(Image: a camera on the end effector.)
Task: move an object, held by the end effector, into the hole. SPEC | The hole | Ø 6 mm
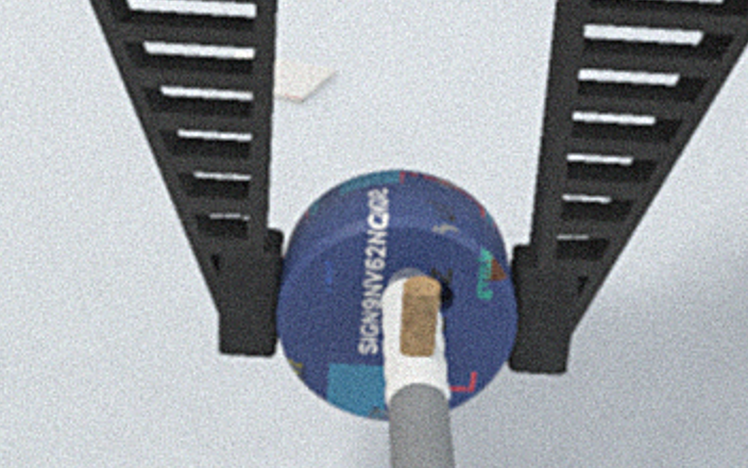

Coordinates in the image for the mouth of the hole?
(432, 298)

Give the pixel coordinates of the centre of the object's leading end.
(408, 282)

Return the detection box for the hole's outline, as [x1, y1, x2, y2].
[410, 279, 454, 317]

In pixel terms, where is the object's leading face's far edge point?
(409, 296)

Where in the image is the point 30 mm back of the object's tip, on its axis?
(418, 414)

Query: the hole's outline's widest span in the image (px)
43 px

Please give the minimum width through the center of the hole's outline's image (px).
37 px

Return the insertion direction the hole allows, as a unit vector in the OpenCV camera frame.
[0.03, -0.54, 0.84]

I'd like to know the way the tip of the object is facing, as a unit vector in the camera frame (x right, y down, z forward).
[0.00, -0.57, 0.82]

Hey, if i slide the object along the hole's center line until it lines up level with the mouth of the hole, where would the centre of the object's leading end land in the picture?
(408, 275)

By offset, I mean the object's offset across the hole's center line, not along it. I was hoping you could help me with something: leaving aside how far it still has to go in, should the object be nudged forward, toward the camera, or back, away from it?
back

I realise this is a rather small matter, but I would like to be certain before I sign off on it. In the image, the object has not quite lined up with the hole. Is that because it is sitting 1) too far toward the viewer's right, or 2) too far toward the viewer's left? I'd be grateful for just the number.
2

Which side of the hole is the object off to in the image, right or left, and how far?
Left, 3.1 mm

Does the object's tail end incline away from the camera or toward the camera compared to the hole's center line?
Away

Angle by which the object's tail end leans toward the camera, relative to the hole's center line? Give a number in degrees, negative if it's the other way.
-2

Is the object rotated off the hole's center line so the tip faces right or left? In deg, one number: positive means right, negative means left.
-1

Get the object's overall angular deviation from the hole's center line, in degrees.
3°
